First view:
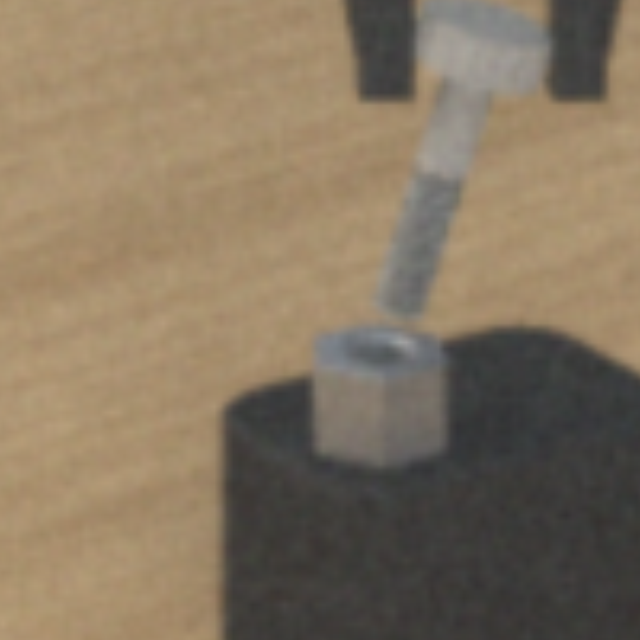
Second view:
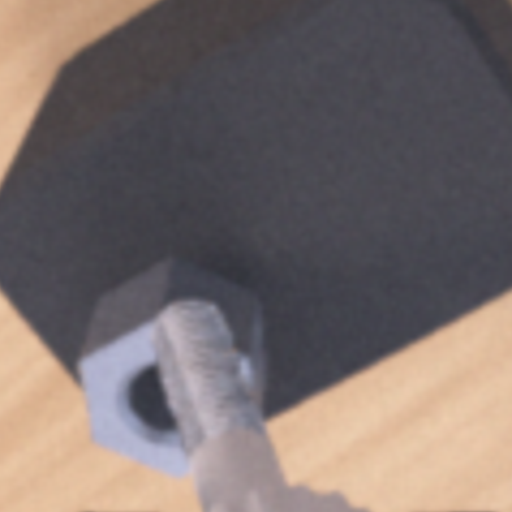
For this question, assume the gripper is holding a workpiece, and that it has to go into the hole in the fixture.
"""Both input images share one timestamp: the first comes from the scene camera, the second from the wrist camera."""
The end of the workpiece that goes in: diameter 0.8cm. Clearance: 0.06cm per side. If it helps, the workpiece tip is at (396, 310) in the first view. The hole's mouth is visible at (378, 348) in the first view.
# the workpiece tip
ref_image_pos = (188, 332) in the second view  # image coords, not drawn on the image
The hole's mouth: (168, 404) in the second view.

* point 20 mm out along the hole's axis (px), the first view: (379, 219)
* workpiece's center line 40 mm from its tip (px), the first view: (475, 61)
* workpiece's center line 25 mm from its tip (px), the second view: (237, 476)
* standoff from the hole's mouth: 1.8 mm
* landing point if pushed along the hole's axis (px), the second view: (190, 323)
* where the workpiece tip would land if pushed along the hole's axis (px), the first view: (396, 321)
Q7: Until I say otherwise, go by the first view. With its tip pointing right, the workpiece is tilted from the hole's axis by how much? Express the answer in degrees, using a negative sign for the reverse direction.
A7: -16.0
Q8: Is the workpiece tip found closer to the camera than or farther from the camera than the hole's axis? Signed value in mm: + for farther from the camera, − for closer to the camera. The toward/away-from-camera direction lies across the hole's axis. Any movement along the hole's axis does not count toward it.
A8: +10.2
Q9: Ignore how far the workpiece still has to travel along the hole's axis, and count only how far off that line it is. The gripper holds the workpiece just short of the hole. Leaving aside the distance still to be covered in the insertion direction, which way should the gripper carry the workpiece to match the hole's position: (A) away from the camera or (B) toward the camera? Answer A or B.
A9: B
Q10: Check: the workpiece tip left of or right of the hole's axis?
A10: right
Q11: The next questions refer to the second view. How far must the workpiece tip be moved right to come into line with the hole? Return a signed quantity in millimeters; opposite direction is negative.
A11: -0.5
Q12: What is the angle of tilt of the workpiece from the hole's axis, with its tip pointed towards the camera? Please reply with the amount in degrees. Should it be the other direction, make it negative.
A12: -3.5
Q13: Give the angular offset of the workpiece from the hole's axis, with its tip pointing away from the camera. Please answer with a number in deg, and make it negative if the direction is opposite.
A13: +3.5
